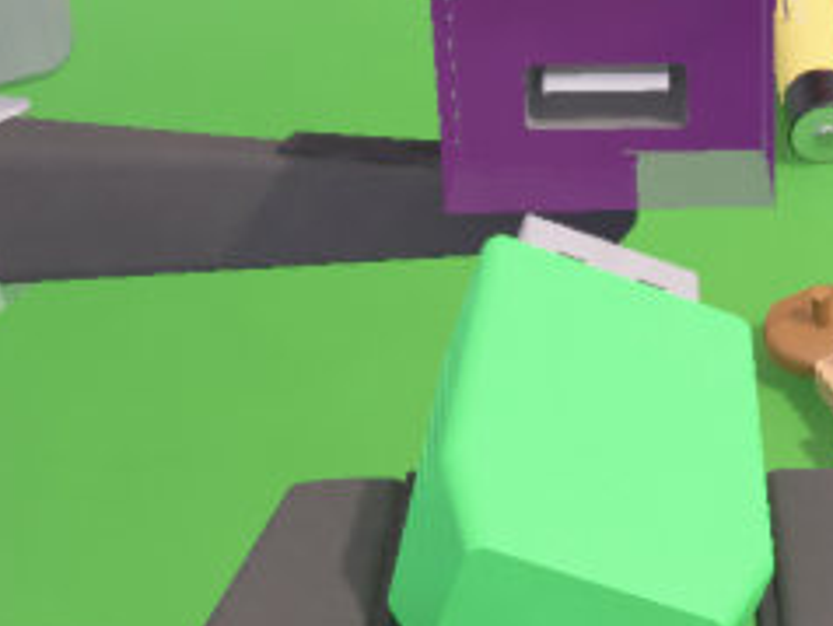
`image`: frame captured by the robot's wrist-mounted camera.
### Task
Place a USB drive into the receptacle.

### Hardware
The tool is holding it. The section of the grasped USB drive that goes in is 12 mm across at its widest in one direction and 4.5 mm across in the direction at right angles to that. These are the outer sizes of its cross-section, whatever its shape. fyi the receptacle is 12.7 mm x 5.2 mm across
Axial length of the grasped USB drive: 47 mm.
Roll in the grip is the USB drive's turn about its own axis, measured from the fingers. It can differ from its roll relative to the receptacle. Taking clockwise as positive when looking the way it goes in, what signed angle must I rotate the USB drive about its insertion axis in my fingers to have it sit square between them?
-21°
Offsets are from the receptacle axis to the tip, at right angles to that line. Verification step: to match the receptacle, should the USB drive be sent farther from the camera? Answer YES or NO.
NO
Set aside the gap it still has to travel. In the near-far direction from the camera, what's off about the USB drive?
It's too far from the camera.
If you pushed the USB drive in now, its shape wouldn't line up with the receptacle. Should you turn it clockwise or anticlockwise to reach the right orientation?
Turn it anticlockwise.
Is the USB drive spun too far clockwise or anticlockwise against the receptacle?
clockwise
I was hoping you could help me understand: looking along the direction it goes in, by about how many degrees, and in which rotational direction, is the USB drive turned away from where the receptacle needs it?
21° clockwise
